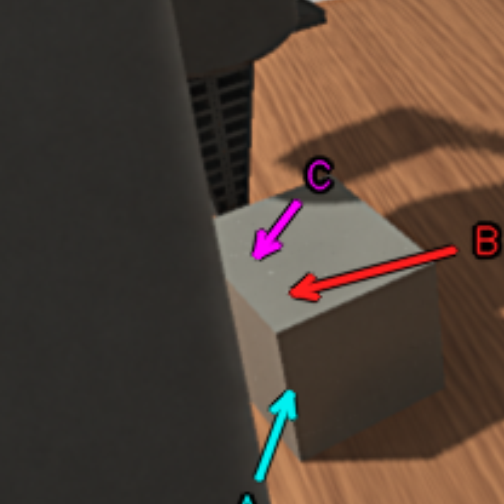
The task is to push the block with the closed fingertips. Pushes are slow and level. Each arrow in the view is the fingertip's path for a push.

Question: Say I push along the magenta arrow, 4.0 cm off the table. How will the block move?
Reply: It slides, and turns counterclockwise by about 10° (seen from above).
